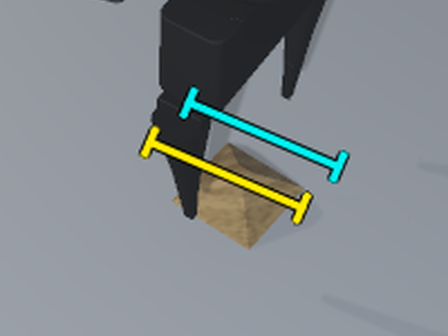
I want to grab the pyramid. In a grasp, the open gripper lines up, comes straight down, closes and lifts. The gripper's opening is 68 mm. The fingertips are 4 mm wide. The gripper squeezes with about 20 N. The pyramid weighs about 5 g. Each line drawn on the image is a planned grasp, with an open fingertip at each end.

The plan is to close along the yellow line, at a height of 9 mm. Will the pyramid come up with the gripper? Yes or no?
No
